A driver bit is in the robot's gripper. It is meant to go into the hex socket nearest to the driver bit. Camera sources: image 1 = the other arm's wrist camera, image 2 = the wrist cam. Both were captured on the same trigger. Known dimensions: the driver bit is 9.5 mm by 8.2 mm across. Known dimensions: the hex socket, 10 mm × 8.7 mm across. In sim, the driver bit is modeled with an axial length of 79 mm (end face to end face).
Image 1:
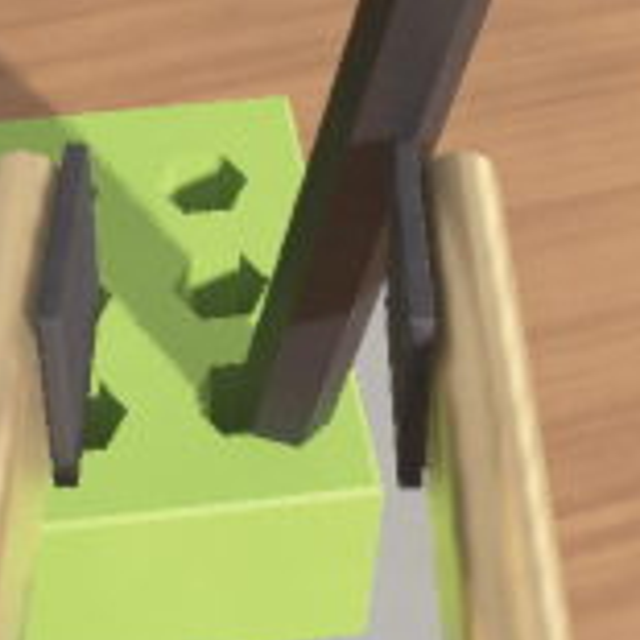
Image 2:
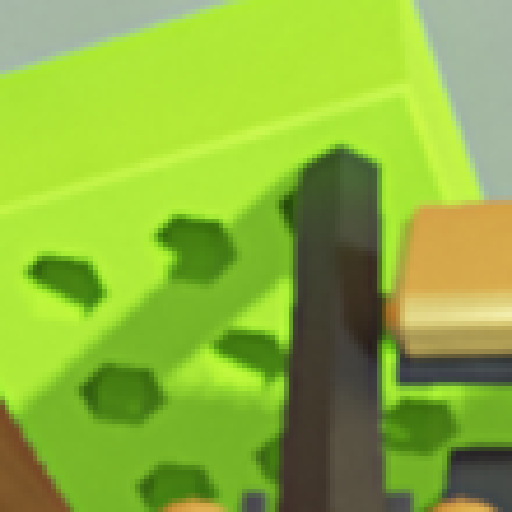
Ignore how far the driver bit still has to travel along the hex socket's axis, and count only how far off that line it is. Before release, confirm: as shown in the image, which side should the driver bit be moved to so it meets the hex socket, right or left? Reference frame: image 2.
Left
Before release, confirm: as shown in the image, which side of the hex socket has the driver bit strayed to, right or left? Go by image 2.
Right
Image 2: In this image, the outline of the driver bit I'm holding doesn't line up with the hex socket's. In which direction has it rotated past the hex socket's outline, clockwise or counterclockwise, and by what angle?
Clockwise, 18°.
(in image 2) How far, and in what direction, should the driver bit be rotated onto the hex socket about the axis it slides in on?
18 degrees counterclockwise
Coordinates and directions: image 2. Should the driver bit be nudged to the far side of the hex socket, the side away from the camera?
Yes
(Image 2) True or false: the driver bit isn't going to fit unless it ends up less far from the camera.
False
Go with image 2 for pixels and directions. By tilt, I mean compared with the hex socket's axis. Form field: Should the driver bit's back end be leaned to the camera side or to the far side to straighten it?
The back end should be leaned 10° to the far side.
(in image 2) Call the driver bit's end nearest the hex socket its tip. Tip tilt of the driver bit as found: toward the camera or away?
As found, the tip is tilted 10° away from the camera.
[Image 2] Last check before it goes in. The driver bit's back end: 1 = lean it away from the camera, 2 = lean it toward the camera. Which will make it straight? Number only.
1
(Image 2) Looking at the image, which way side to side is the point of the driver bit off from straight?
Right
